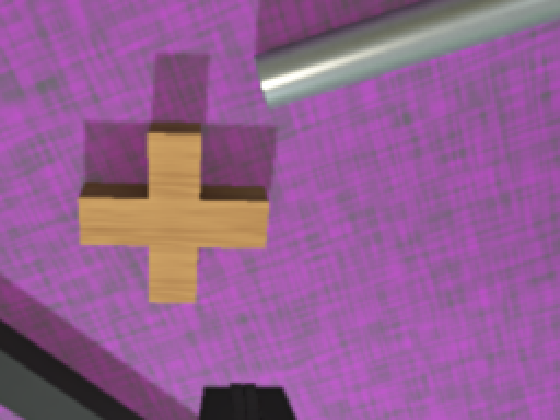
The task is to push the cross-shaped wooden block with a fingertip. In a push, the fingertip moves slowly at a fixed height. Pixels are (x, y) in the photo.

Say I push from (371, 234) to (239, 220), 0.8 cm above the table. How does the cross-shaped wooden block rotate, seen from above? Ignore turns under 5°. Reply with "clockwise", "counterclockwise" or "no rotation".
no rotation
